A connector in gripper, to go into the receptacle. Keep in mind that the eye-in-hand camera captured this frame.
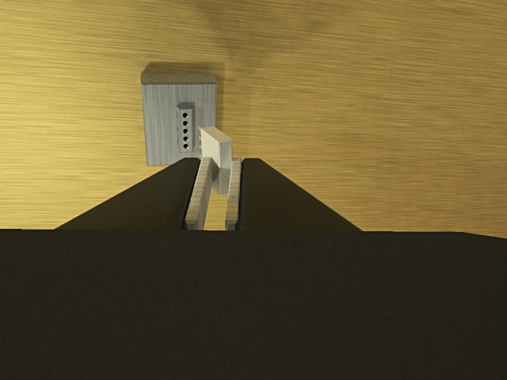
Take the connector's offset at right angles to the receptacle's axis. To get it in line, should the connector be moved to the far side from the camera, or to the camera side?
To the far side from the camera, 2 mm.
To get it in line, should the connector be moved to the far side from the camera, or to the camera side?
To the far side from the camera, 2 mm.
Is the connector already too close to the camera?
Yes
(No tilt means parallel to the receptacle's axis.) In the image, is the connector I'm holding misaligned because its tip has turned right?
No
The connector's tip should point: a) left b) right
b
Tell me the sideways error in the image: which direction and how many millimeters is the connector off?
Right, 3 mm
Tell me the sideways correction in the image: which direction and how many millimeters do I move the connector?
Left, 3 mm
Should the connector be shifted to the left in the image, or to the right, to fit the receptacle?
It should be shifted to the left.
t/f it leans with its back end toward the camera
true
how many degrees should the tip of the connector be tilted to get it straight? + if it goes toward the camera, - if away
+7.1°
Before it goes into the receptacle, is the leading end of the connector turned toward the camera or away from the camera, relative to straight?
away
